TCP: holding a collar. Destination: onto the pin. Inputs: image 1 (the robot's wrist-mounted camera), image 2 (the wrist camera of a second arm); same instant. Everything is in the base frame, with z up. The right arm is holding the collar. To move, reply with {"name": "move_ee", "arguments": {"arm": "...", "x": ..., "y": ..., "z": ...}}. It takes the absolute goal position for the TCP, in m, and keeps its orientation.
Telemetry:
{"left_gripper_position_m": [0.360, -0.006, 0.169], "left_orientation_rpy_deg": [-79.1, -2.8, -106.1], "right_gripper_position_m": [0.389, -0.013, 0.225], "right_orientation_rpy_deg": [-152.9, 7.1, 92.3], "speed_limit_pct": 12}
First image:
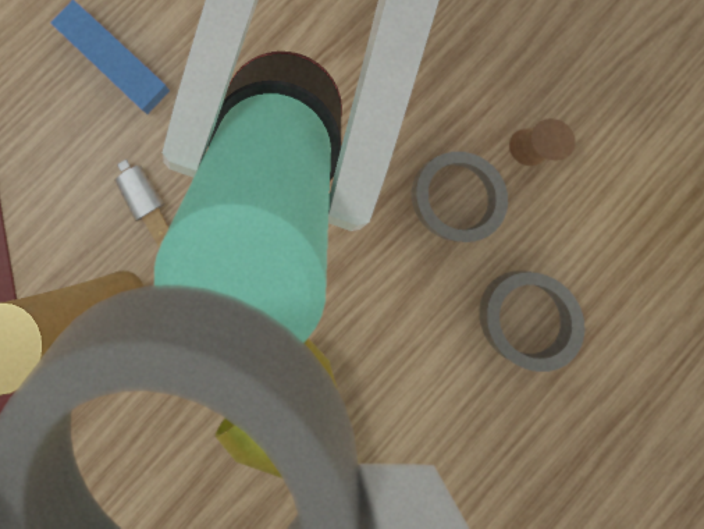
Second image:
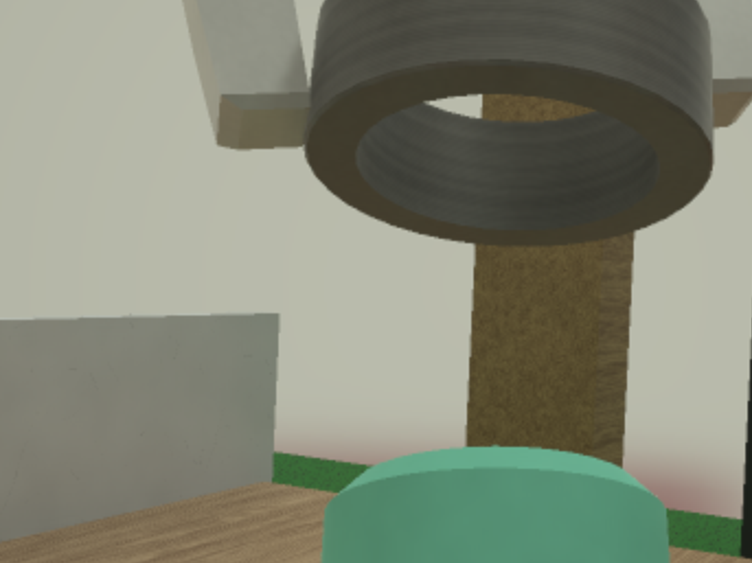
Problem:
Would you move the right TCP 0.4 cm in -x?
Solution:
{"name": "move_ee", "arguments": {"arm": "right", "x": 0.385, "y": -0.013, "z": 0.225}}
